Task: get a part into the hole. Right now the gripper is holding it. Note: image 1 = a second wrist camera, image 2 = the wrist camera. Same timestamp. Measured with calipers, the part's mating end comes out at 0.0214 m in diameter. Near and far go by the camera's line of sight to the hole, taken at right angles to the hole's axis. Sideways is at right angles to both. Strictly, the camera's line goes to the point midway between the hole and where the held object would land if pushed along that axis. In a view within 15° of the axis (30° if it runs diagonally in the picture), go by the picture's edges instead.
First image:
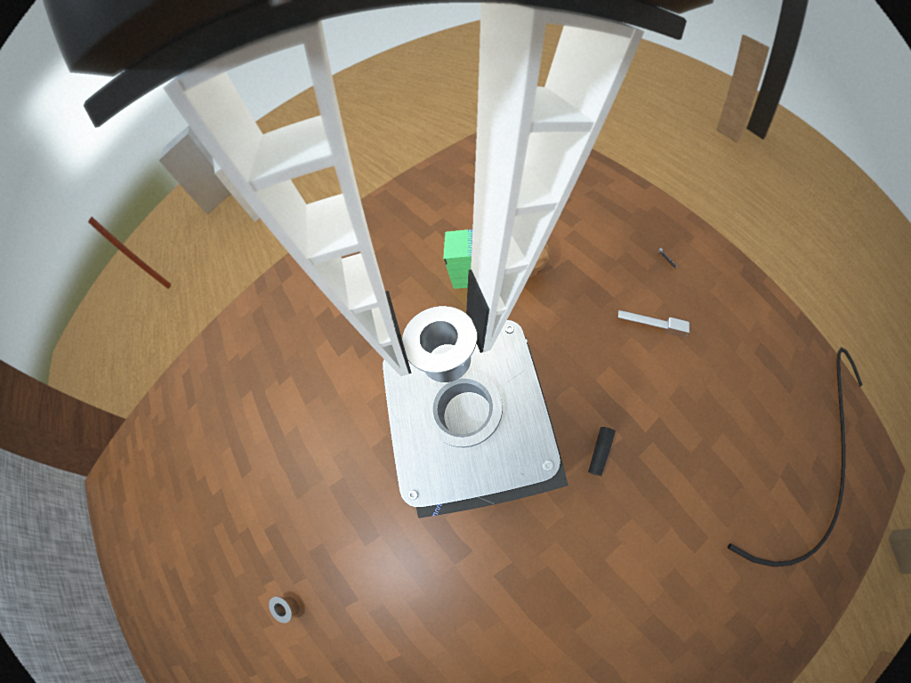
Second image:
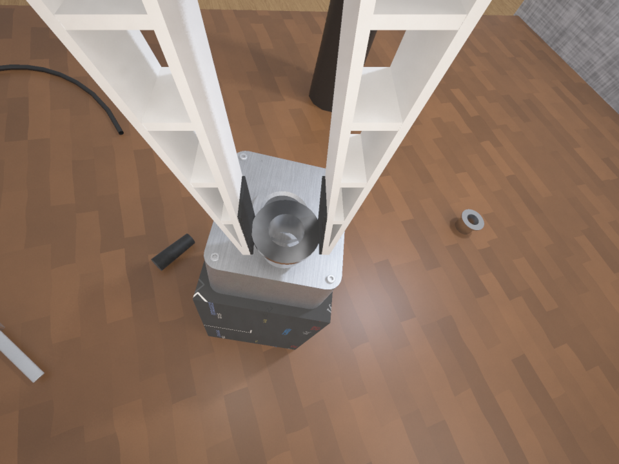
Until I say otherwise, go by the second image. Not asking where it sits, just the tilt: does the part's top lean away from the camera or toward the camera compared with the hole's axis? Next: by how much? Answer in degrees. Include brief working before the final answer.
If it were straight, the part would be seen about 27° from end-on
It's seen about 22° from end-on
Its top leans 27 - 22 = 5° toward the camera, so its bottom points away from the camera
Final answer: 5 deg toward
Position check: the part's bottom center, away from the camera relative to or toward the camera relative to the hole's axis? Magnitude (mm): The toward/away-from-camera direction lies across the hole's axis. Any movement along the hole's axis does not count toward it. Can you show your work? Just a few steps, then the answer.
The second image: bottom at (283, 246), hole at (284, 211)
The first image: bottom at (446, 359), hole at (462, 407)
Let g be the gap along the axis, d the offset away from the second image's camera, and s the offset to the right in the second image
s ≈ 4.5 mm
In the second image it looks -16.0 mm out along the axis: 0.54 g + 0.84 d - 0.02 s = -16.0
In the first image it looks 20.6 mm out along the axis: 0.28 g - 0.85 d + 0.45 s = 20.6
Solving: g = 3.0 mm, d = -20.9 mm
Final answer: 20.9 mm toward
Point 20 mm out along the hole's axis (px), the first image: (453, 394)
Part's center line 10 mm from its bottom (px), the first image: (442, 348)
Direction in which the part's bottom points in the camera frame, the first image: [0.13, 0.50, 0.85]
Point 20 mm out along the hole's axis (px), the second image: (290, 188)
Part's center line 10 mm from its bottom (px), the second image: (285, 238)
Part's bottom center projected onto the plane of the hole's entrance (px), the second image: (282, 249)
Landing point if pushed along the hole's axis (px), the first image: (447, 362)
